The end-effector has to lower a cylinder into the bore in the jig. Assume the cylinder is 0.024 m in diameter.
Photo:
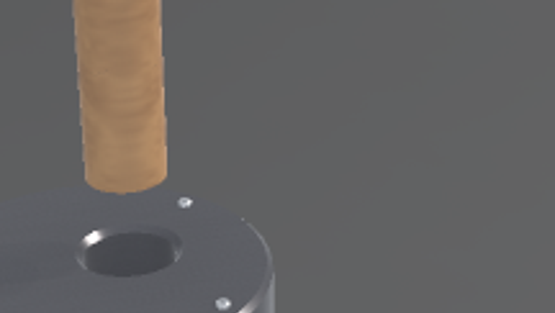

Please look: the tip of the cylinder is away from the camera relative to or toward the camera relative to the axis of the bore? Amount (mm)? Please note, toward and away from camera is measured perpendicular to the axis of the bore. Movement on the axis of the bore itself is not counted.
0.9 mm toward
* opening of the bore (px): (128, 249)
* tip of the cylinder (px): (126, 173)
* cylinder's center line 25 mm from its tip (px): (121, 93)
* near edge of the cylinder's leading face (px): (127, 192)
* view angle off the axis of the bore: 61°
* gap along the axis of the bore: 25.4 mm
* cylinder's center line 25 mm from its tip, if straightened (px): (121, 93)
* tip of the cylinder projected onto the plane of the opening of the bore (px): (130, 251)
